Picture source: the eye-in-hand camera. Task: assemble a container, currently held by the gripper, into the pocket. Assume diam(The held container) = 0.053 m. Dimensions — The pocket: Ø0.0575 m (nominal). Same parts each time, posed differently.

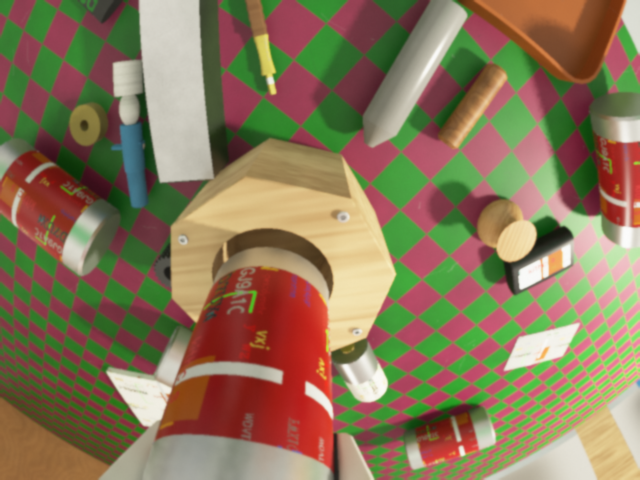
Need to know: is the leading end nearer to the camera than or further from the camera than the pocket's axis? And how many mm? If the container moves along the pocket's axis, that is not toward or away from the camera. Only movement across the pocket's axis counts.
3.9 mm further
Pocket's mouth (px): (271, 282)
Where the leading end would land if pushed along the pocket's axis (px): (271, 289)

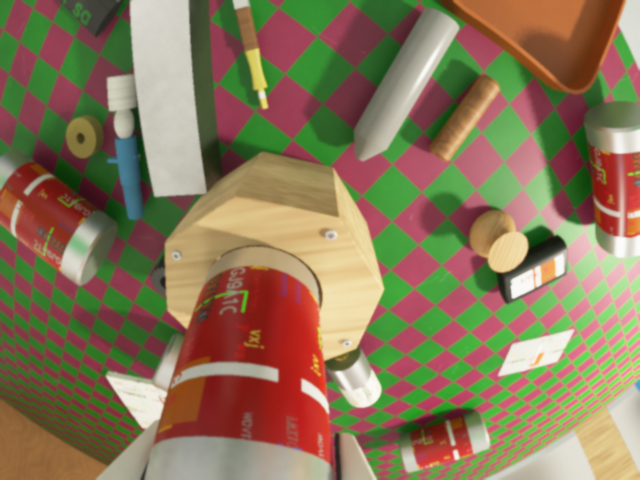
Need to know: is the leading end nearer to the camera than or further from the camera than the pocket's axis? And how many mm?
4.0 mm nearer
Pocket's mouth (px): (262, 296)
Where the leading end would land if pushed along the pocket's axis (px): (261, 289)

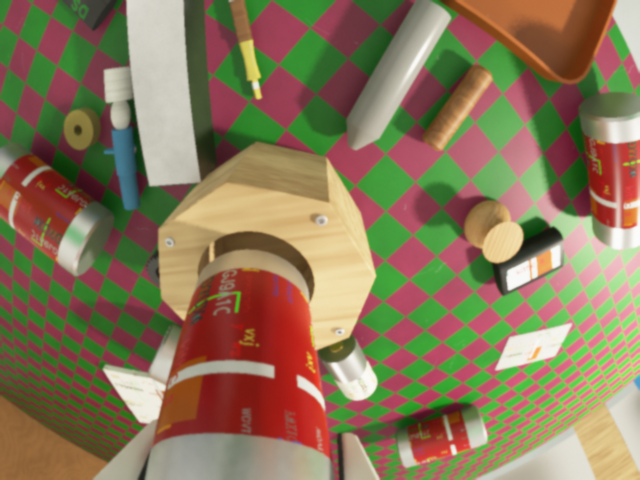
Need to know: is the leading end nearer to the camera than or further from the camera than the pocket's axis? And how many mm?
2.6 mm further
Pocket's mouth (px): (254, 283)
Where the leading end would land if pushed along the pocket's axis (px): (254, 287)

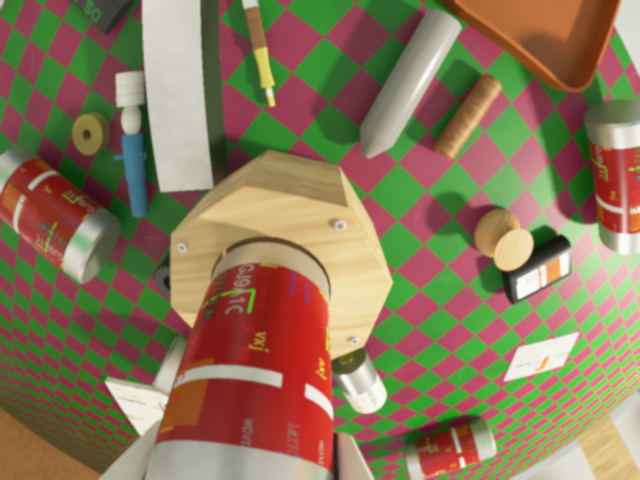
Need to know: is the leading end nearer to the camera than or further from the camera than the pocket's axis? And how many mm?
3.4 mm nearer
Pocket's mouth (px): (269, 291)
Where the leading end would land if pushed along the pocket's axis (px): (271, 285)

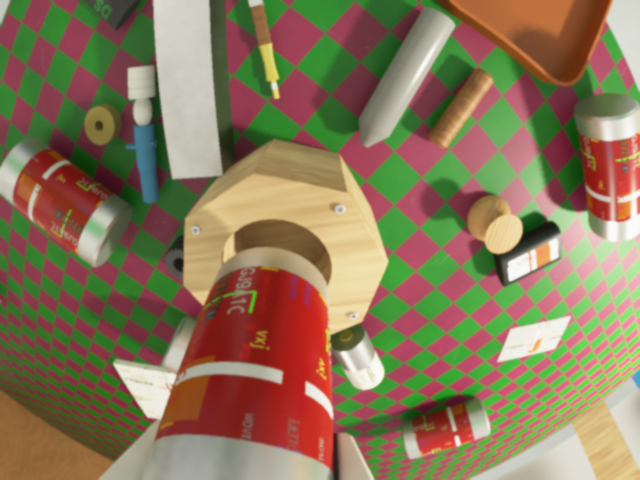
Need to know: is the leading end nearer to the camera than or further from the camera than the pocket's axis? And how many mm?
0.0 mm
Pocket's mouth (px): (275, 269)
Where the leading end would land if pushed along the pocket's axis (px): (275, 269)

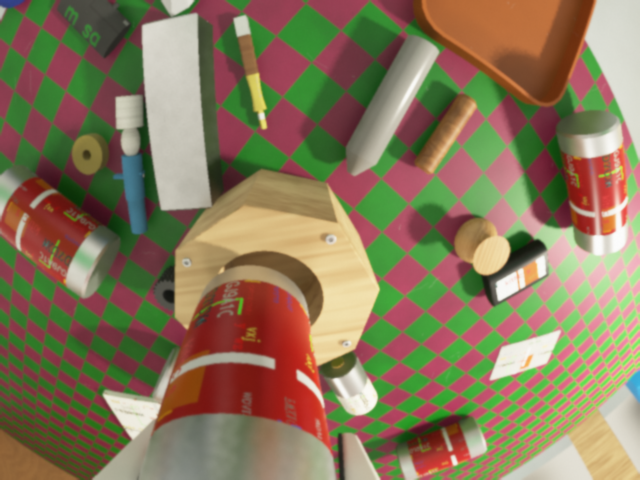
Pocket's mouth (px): (267, 300)
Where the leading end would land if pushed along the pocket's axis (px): (255, 300)

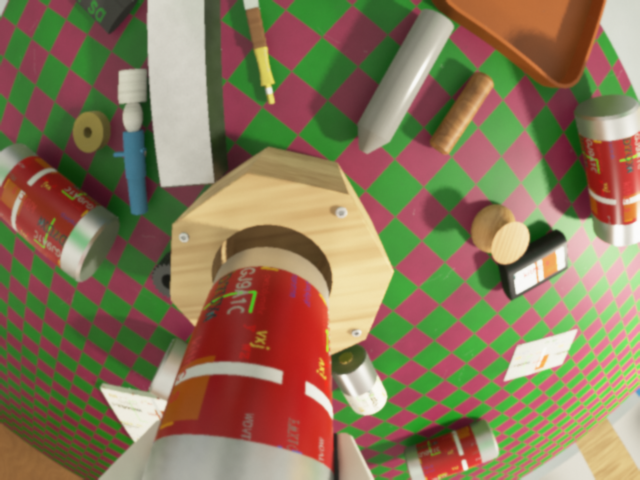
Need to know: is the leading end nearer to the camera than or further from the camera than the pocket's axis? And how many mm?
4.1 mm further
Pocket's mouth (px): (271, 281)
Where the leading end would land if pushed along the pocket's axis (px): (272, 289)

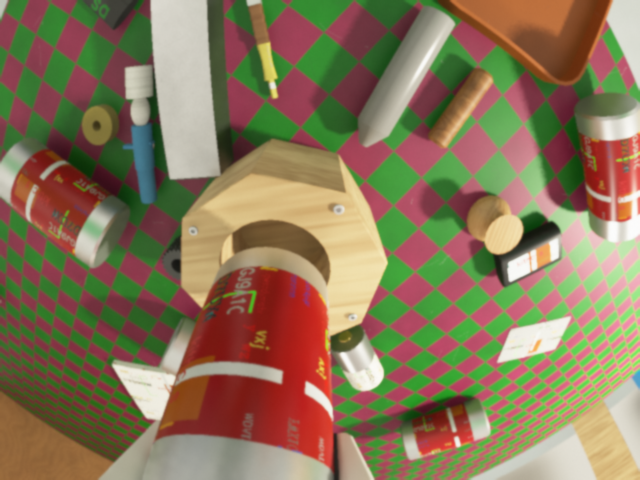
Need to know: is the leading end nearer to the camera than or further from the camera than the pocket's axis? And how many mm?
0.4 mm further
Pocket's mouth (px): (274, 270)
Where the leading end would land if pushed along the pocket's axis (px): (274, 271)
